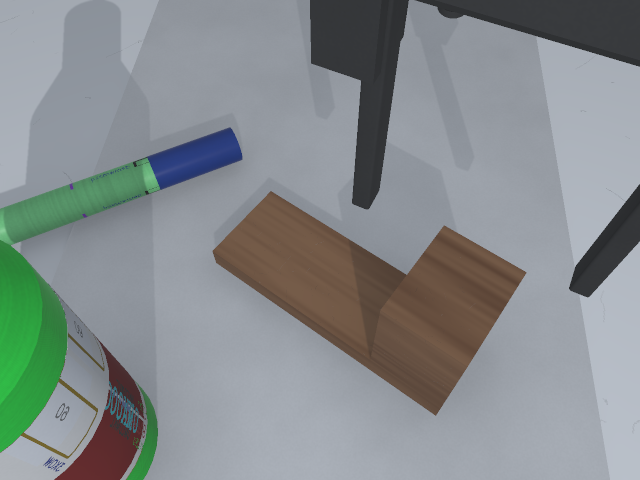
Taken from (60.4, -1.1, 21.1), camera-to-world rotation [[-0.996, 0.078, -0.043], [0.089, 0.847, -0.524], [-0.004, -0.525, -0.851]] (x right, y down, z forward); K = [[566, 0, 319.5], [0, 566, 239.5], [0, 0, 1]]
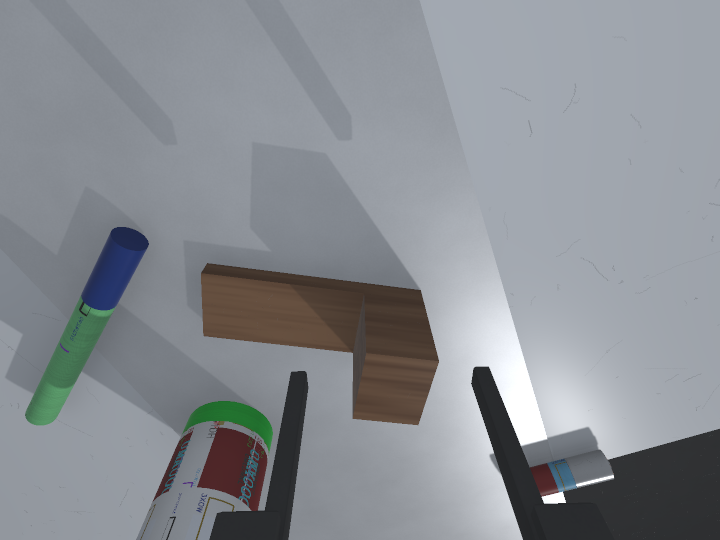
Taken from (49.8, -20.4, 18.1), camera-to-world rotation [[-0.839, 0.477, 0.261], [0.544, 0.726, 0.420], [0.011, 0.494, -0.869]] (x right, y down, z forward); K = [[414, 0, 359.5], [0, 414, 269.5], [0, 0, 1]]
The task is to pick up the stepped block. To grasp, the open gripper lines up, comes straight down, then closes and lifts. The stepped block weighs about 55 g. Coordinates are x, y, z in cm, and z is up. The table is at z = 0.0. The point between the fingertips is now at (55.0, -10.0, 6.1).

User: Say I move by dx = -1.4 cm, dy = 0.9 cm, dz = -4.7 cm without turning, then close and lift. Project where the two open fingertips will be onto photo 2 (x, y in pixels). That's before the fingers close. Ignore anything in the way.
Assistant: (350, 309) and (481, 306)

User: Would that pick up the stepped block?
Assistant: Yes.
